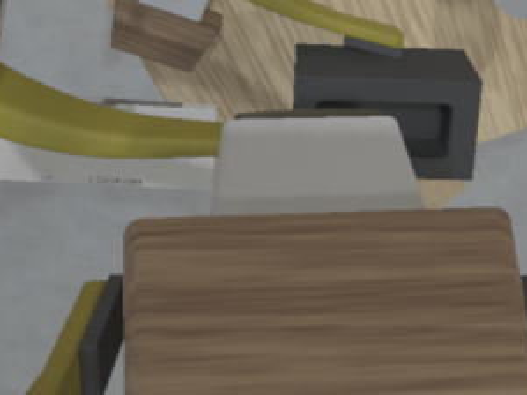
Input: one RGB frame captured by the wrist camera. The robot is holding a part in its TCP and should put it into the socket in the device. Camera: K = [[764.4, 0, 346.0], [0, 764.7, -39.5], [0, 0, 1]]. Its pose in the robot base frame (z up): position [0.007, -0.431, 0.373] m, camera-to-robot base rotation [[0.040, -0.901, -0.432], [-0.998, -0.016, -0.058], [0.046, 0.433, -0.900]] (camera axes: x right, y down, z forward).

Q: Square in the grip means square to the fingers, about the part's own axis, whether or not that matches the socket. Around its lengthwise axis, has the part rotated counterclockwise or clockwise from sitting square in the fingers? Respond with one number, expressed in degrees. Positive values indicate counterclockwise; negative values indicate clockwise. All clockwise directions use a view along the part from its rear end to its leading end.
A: 0.0
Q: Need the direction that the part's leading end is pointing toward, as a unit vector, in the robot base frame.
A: [-0.20, 0.04, -0.98]
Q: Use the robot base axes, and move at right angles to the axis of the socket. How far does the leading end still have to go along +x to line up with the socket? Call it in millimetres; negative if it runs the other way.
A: -8.4
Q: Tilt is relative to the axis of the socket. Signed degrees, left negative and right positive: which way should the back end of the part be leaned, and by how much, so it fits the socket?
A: -1.9°
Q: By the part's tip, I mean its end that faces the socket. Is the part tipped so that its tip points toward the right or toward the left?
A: Its tip points toward the left.
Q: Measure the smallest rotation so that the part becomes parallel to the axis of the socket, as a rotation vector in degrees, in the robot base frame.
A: [-2, 1, 0]
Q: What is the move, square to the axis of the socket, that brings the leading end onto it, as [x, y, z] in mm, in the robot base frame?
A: [-8.4, -17.8, 1.9]
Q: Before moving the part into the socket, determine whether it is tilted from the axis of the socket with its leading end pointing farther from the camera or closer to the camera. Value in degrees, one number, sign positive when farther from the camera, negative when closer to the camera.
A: -1.1
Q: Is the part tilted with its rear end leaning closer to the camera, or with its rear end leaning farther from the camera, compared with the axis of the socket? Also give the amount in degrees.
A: farther, 1.1°
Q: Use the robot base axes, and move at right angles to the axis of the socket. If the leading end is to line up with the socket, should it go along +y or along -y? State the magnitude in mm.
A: -y, 17.8 mm
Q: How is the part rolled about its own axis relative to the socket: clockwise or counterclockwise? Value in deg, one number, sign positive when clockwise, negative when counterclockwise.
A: -2.2
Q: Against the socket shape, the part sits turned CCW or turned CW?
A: CCW
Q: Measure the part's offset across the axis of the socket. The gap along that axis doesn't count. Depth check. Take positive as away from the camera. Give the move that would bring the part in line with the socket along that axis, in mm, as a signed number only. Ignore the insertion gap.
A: +11.1
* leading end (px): (308, 124)
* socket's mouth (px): (383, 130)
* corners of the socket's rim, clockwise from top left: (316, 101), (452, 105), (447, 159), (313, 155)
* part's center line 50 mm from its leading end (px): (321, 275)
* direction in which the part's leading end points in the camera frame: [-0.09, -0.24, 0.97]
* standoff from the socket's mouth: 15.1 mm
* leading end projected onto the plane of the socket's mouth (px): (308, 96)
